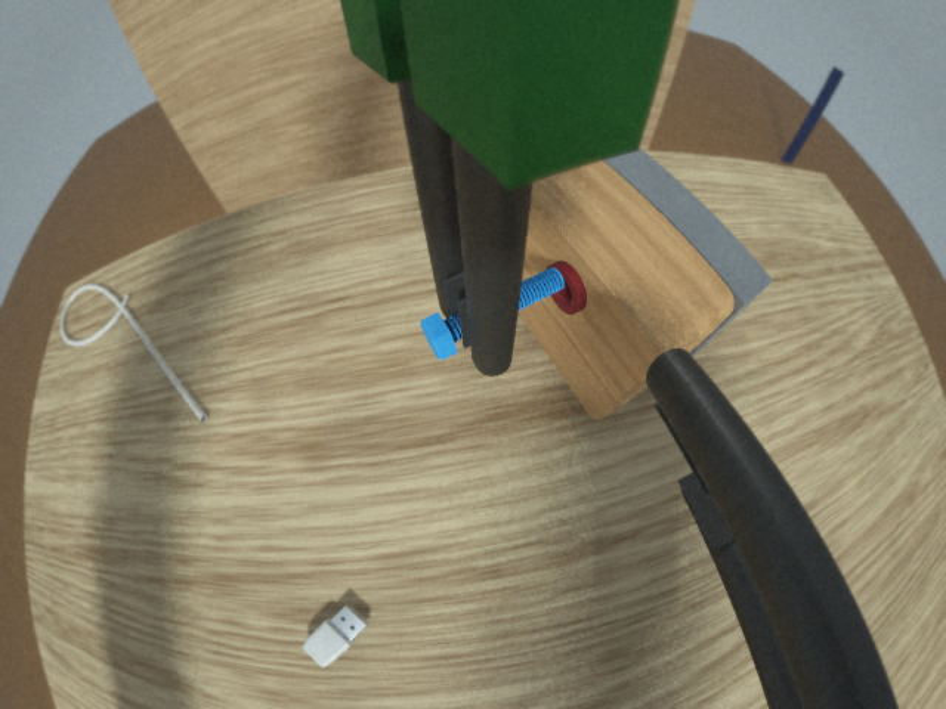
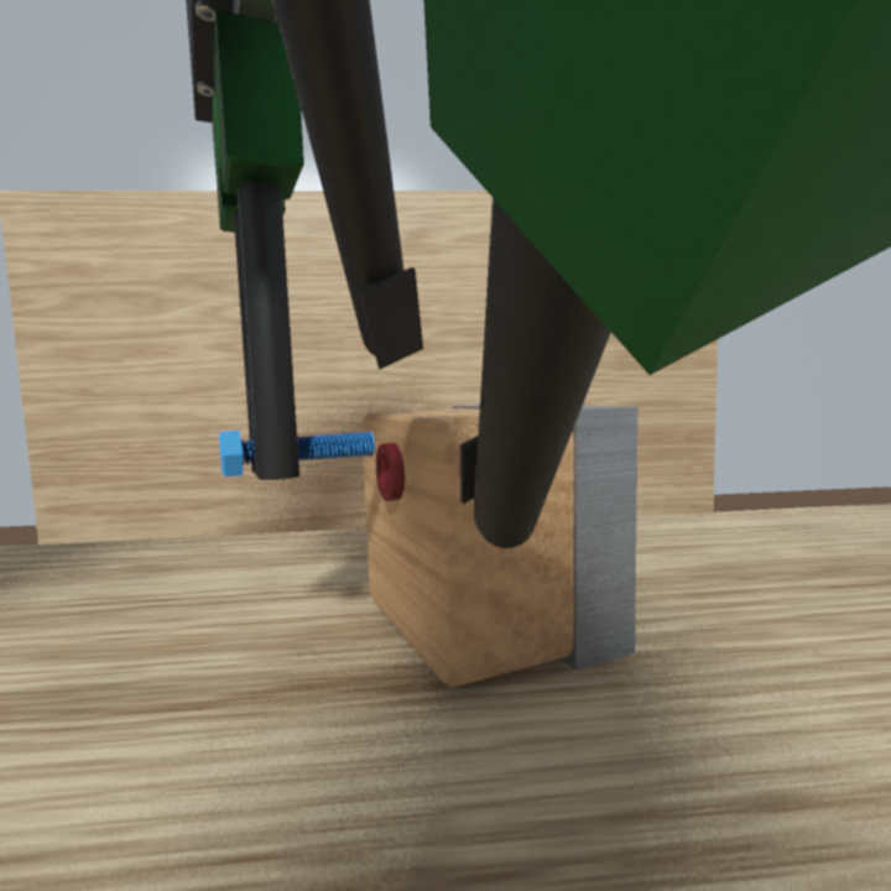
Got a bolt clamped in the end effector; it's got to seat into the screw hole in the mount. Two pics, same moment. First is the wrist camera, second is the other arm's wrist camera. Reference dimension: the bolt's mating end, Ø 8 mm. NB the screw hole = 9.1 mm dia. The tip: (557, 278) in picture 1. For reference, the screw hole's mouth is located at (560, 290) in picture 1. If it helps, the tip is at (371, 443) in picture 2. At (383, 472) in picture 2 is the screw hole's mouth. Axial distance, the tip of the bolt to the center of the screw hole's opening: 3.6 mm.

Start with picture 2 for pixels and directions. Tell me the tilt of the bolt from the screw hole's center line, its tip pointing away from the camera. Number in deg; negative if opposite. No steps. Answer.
0
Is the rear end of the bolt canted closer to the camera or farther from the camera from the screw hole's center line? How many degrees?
0°
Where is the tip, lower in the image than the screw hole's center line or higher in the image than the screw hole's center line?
Higher
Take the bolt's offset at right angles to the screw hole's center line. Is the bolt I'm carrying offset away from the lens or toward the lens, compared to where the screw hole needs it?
It's offset toward the lens.
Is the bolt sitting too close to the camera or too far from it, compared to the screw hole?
Too close
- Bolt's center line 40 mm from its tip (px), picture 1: (442, 334)
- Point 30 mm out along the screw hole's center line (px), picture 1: (483, 328)
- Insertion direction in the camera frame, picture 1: [0.87, -0.45, 0.19]
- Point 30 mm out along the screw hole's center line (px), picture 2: (287, 481)
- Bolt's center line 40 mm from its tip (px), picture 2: (235, 453)
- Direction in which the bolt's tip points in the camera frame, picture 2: [0.91, -0.07, 0.40]
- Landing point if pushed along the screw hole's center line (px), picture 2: (382, 443)
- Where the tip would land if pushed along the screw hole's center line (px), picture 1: (566, 273)
